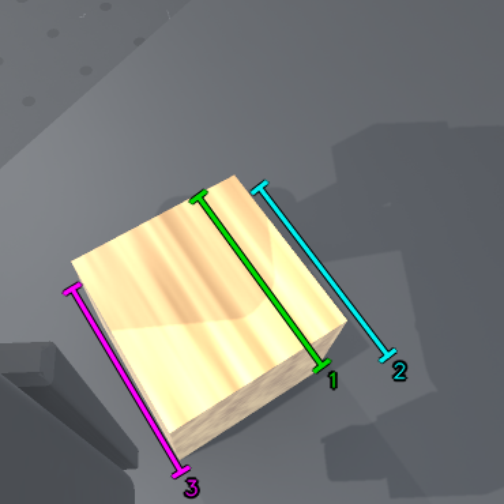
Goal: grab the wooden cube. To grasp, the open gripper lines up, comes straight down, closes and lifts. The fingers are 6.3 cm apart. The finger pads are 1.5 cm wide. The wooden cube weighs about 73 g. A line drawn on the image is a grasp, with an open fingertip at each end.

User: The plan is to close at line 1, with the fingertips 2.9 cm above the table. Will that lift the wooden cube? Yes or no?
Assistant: Yes
